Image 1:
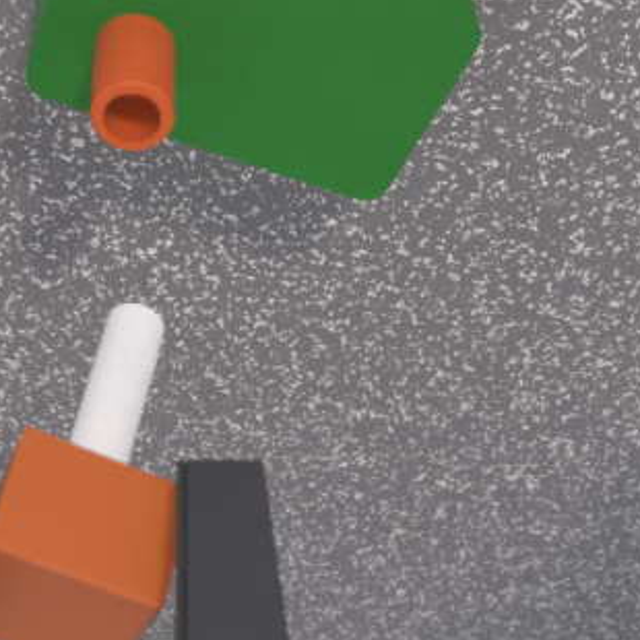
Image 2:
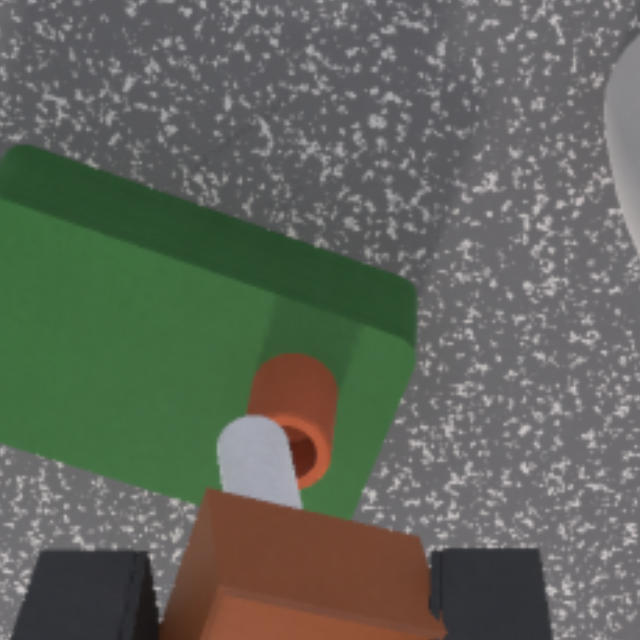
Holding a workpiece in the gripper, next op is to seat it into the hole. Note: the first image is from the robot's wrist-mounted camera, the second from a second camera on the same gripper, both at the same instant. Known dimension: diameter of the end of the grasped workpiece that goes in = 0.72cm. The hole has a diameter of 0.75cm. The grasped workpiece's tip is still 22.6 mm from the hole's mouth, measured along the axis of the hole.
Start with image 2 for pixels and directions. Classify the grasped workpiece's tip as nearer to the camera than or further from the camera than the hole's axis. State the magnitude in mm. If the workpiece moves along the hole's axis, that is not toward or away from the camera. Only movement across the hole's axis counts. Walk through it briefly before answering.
Image 2: tip at [252, 447], hole at [285, 453]
Image 1: tip at [136, 324], hole at [132, 118]
Let g be the gap along the axis, d the offset away from image 2's camera, and s the offset to the right in image 2
s ≈ -3.6 mm
In image 2 it looks -0.1 mm out along the axis: 0.52 g + 0.86 d + 0.01 s = -0.1
In image 1 it looks 24.7 mm out along the axis: 0.59 g - 0.8 d - 0.11 s = 24.7
Solving: g = 22.6 mm, d = -13.7 mm
=> 13.7 mm nearer
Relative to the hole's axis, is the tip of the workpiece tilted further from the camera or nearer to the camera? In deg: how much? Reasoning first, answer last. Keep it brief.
Tip at [252, 447]
30 mm back along its center line: [282, 613]
If it were straight, that would be at [219, 622]
The difference has a component of 15.5 px nearer to the camera
At about 9.21 px/mm, that's 15.5 / 9.21 = 1.7 mm
Its tail end leans asin(1.7 / 30) = 3° that way, so its tip points further from the camera
=> 3° further
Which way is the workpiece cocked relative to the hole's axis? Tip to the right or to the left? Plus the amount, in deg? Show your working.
Tip at [252, 447]
30 mm back along its center line: [282, 613]
If it were straight, that would be at [219, 622]
The difference has a component of 60.6 px to the right
At about 11.55 px/mm, that's 60.6 / 11.55 = 5.2 mm
Its tail end leans asin(5.2 / 30) = 10° that way, so its tip points to the left
=> 10° left
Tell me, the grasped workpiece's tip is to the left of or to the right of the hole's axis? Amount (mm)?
3.6 mm left
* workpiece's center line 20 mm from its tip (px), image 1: [100, 446]
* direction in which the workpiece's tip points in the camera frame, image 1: [0.18, -0.79, 0.59]
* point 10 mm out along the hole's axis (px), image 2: [278, 498]
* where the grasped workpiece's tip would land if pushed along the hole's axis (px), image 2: [271, 344]
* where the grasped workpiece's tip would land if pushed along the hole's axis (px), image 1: [140, 205]
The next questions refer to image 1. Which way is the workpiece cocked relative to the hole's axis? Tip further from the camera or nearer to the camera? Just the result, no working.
nearer
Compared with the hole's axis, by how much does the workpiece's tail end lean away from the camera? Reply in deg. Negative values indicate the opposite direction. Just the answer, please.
2
